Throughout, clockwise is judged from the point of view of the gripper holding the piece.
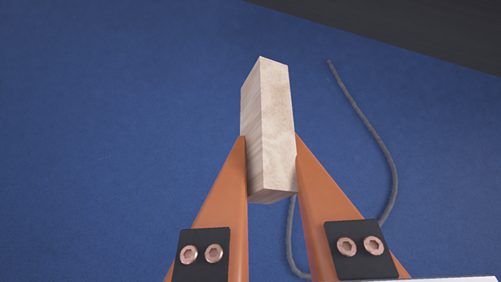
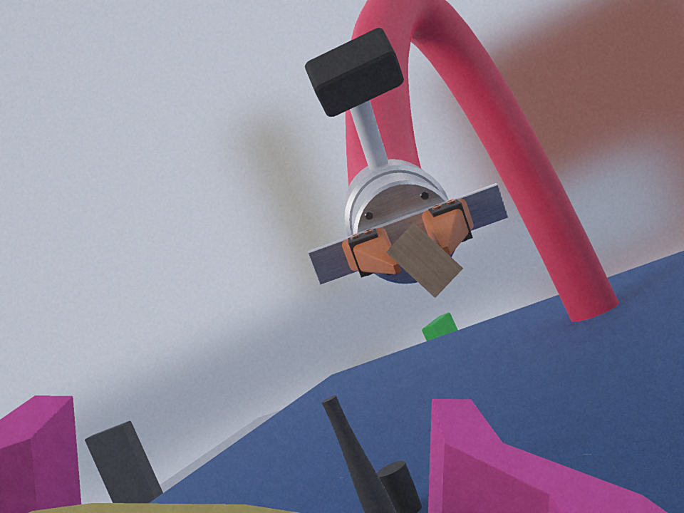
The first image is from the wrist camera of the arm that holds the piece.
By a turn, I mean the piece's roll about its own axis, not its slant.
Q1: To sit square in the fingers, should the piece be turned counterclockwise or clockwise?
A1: Counterclockwise
